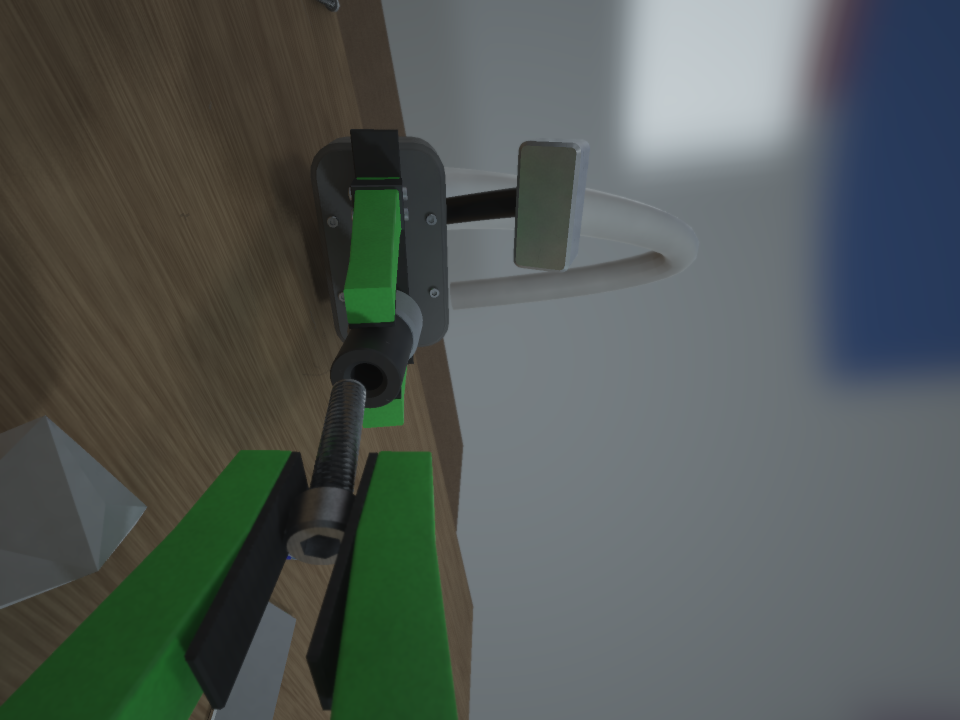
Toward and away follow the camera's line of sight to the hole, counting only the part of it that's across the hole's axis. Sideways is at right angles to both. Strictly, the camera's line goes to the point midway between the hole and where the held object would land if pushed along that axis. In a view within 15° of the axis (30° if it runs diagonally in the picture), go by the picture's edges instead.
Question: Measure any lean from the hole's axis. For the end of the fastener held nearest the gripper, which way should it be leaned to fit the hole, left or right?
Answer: left

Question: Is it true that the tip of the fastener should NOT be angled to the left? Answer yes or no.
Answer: yes

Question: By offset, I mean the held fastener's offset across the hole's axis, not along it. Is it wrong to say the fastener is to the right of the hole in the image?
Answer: Yes

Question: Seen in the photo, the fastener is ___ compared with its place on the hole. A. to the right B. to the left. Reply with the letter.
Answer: B

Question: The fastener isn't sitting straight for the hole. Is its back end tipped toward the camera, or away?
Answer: Away

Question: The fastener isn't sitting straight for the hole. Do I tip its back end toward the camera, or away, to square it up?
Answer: Toward

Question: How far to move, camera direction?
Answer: 4.3 mm away from the camera.

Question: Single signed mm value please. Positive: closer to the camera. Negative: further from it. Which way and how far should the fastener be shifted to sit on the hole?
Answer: -4.3

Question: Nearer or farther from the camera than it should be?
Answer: nearer
